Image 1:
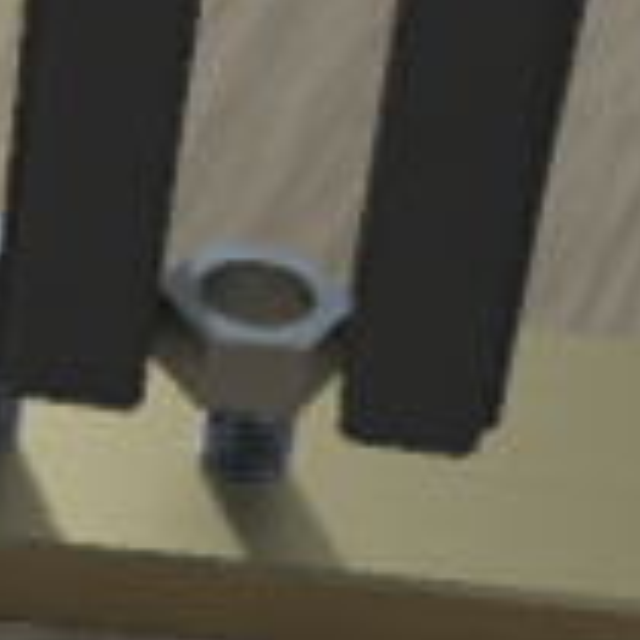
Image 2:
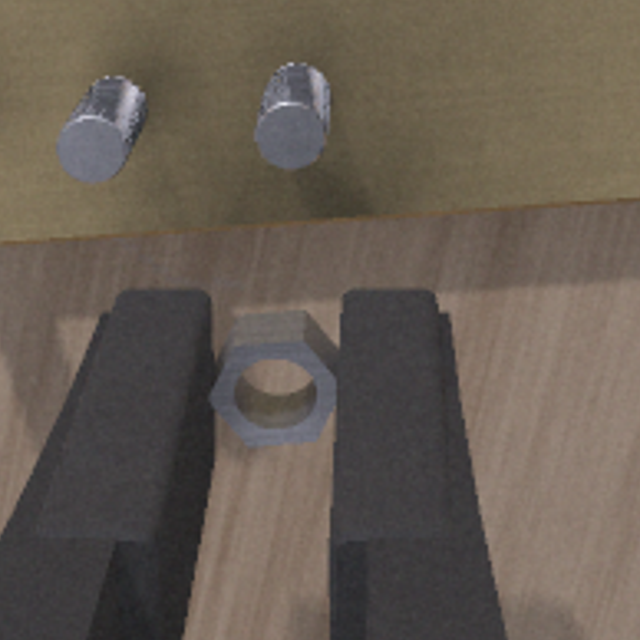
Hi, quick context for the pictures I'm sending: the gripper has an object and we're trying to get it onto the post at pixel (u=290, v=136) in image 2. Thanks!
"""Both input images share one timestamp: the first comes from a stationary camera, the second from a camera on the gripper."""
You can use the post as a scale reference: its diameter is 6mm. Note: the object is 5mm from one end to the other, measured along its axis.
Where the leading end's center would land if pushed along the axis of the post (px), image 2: [279, 350]
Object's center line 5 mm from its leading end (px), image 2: [275, 393]
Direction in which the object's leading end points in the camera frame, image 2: [-0.01, -0.39, 0.92]
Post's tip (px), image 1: [272, 265]
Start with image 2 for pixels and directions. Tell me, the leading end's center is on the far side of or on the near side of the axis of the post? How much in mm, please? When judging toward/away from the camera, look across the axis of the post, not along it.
18.6 mm to the far side
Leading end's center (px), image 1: [244, 367]
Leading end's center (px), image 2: [278, 360]
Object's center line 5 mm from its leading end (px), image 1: [256, 294]
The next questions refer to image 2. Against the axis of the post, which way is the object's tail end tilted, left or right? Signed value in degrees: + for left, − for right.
-1.8
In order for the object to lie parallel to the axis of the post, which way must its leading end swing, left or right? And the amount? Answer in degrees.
1.8° right
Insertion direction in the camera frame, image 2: [0.00, -0.24, 0.97]
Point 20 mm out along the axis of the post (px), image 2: [277, 214]
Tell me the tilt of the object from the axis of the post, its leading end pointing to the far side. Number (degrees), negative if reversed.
-8.9
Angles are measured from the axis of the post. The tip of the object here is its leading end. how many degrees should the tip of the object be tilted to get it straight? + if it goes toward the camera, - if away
-8.9°
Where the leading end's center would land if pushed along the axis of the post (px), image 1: [239, 399]
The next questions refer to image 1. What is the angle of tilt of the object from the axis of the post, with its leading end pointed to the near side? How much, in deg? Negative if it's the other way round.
-9.1
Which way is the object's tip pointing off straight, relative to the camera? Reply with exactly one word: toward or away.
away
